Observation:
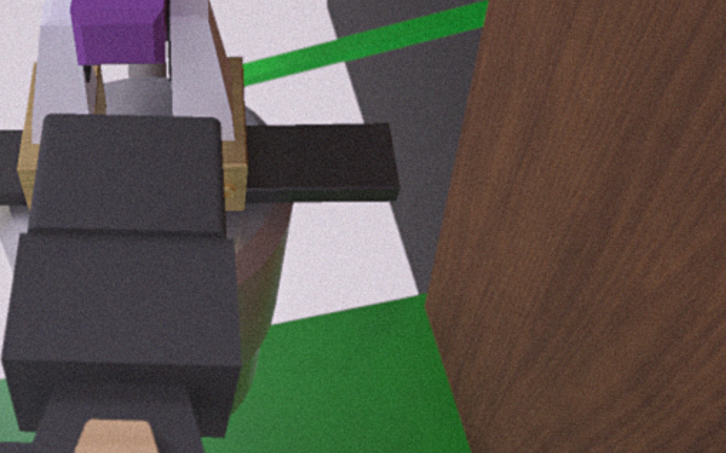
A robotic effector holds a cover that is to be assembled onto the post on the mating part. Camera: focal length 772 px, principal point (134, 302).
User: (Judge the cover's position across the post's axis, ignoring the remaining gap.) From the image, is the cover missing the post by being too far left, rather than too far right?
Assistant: No
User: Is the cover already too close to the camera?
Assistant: No
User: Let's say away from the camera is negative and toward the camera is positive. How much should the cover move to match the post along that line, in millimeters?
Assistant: +2.8 mm
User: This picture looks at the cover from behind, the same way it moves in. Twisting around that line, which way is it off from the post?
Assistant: Clockwise.
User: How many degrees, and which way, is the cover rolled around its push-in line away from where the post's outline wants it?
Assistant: 4° clockwise.
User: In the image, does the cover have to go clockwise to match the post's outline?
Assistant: No.
